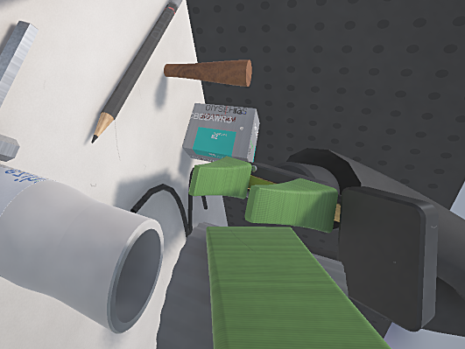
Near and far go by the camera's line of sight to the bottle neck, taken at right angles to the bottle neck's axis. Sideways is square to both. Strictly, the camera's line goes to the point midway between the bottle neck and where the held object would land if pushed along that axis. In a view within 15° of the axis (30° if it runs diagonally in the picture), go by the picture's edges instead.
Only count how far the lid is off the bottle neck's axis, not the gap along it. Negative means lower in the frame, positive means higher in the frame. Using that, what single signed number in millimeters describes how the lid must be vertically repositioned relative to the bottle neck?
+0.7 mm
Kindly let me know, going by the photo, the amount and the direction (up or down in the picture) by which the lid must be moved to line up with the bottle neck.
Up, 0.7 mm
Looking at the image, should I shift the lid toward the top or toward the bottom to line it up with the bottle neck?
Shift it toward the top of the image.
